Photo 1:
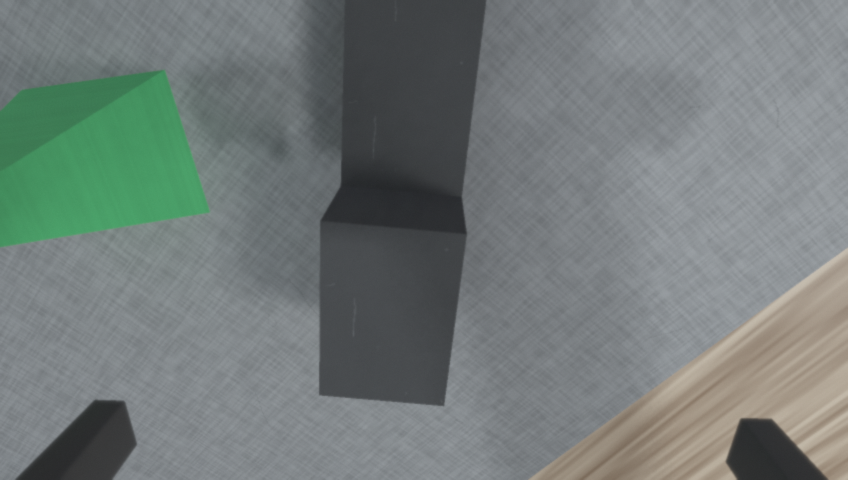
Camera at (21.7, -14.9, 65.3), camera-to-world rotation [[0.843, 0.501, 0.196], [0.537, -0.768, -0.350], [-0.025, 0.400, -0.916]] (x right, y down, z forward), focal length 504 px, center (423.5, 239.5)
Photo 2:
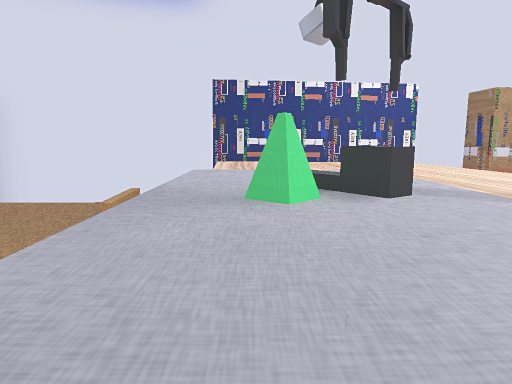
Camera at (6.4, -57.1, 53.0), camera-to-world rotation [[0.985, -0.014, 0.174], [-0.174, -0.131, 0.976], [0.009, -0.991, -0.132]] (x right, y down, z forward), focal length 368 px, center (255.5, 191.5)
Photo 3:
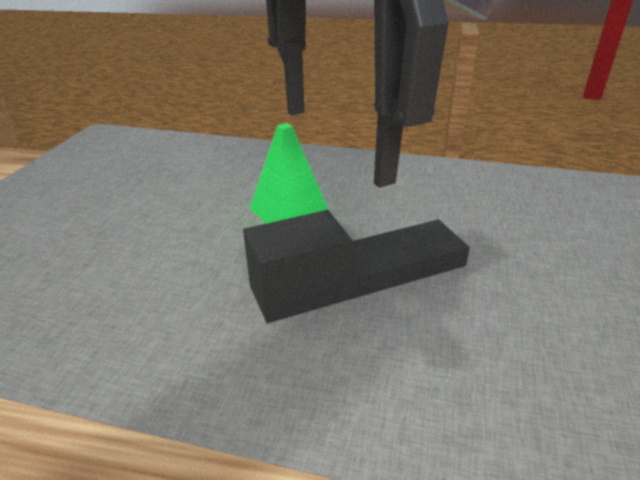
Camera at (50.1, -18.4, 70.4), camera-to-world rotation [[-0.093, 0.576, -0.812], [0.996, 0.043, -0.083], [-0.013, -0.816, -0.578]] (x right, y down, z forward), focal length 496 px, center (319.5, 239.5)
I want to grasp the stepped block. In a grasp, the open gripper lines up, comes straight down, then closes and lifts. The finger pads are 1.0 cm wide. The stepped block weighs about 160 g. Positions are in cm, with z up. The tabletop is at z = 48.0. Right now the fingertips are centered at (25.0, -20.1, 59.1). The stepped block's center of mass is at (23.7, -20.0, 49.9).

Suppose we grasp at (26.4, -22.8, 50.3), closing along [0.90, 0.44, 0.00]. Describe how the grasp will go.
It's held firmly, and lifts cleanly.
